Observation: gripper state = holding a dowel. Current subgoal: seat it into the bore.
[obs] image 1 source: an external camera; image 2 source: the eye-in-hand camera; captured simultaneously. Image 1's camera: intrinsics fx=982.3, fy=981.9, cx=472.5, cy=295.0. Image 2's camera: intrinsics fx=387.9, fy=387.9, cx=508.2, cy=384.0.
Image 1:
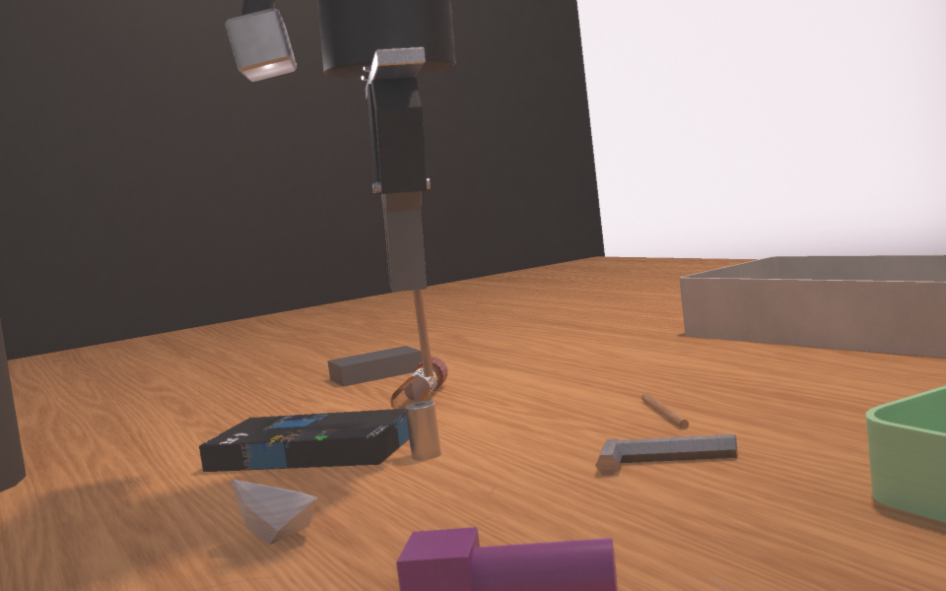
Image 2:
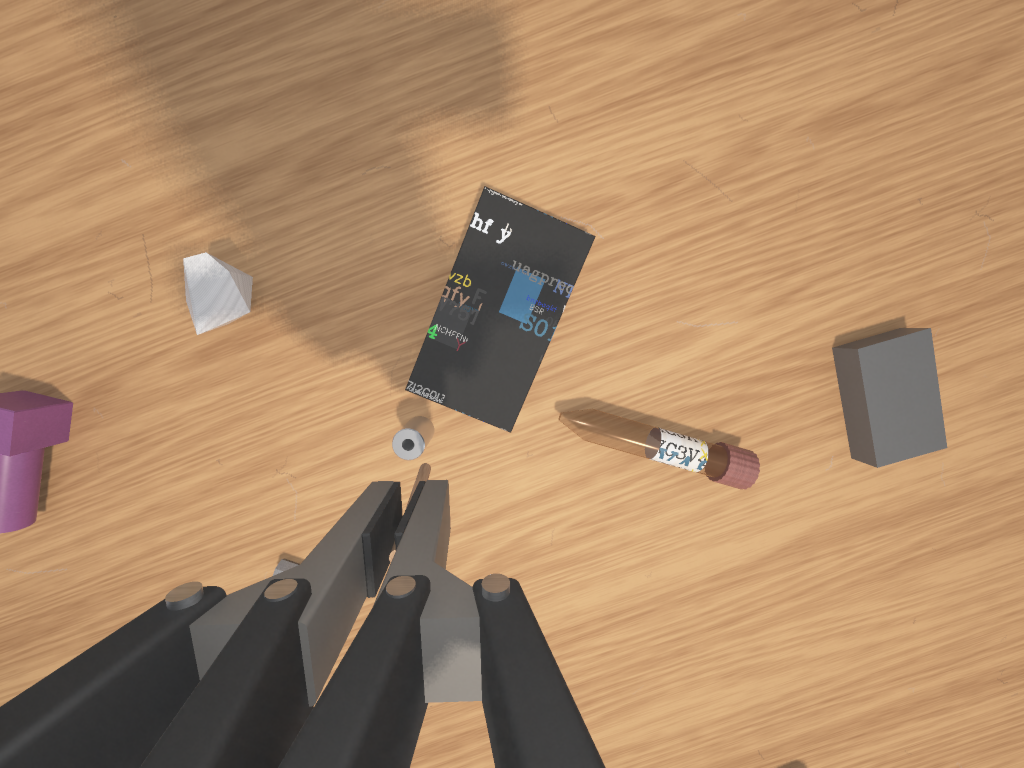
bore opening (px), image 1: (419, 404)
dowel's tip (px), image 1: (429, 376)
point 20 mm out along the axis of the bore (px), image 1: (413, 361)
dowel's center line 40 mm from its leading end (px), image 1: (417, 290)
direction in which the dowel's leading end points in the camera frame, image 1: [0.13, 0.99, 0.03]
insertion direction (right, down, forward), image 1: [0.12, 0.99, 0.11]
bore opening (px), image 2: (408, 444)
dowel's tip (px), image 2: (425, 468)
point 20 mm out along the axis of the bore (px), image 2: (395, 460)
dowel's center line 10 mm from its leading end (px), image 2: (422, 478)
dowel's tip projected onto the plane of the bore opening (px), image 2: (430, 459)
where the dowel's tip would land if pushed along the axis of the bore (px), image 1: (431, 398)
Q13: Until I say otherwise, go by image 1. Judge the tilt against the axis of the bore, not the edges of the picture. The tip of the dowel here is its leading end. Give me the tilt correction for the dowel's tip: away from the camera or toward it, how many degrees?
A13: Away from the camera, 5°
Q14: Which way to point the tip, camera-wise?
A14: Away from the camera.
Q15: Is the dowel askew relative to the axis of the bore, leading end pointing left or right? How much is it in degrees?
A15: 0°
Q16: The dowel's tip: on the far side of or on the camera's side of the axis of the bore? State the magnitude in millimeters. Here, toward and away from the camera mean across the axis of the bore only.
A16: far side, 9.2 mm
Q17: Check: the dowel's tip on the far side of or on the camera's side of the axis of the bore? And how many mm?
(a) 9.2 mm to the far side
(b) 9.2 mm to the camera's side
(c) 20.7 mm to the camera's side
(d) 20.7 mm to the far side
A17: a
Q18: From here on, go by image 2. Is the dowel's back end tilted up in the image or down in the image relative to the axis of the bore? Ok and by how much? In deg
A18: 0°
